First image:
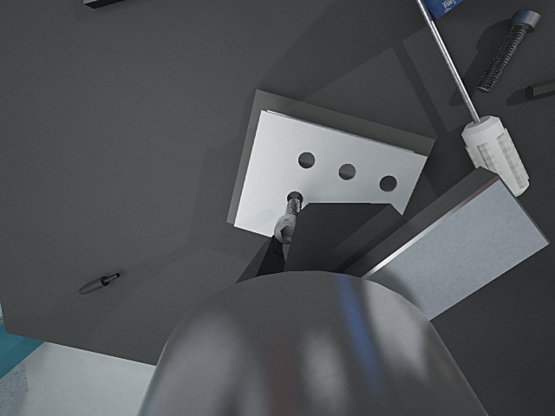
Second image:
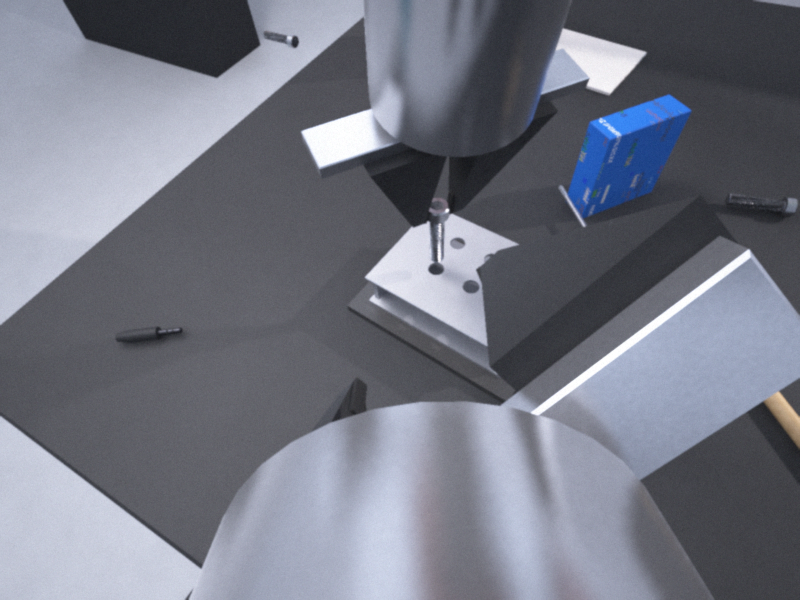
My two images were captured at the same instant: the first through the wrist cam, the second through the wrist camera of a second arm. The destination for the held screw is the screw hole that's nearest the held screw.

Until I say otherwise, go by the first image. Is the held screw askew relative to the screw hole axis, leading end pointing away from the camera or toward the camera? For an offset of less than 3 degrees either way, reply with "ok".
ok
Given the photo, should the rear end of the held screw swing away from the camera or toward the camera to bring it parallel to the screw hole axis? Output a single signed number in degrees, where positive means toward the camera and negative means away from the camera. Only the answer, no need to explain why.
0
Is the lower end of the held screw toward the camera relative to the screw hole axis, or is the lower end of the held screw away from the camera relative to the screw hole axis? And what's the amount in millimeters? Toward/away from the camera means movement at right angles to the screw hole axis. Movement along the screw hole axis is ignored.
away, 0.3 mm
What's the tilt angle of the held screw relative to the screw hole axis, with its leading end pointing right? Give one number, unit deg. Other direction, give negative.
0
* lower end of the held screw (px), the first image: (294, 205)
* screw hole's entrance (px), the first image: (294, 199)
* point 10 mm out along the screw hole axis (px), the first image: (293, 204)
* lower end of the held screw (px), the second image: (436, 257)
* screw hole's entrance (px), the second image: (436, 268)
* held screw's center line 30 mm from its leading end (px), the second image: (436, 218)
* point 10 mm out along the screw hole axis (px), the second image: (436, 257)
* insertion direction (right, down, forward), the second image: [0.06, 0.57, 0.82]
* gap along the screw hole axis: 10.8 mm
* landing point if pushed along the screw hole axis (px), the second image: (436, 269)
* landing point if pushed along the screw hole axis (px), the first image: (295, 199)
